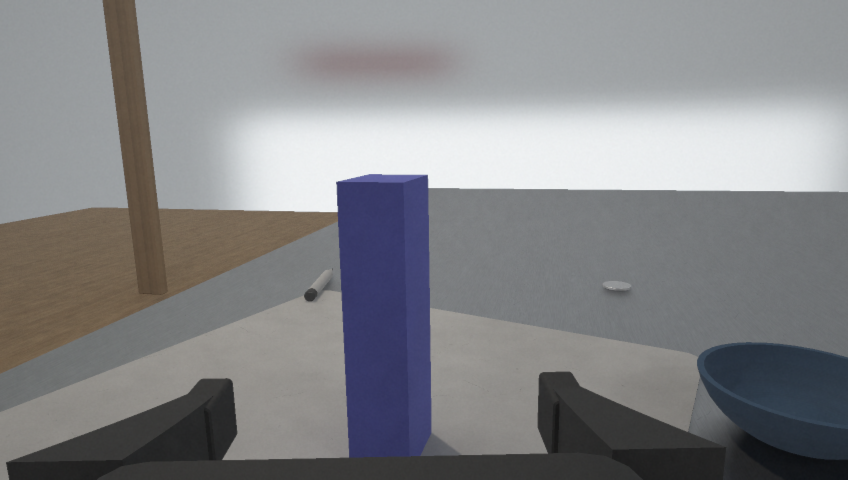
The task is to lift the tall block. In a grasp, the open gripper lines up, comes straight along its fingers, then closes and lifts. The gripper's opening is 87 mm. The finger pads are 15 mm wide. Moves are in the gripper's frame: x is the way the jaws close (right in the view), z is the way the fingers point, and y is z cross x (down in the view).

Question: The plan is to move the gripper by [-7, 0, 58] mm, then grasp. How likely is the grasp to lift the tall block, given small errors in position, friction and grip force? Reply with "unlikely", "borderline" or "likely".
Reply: borderline
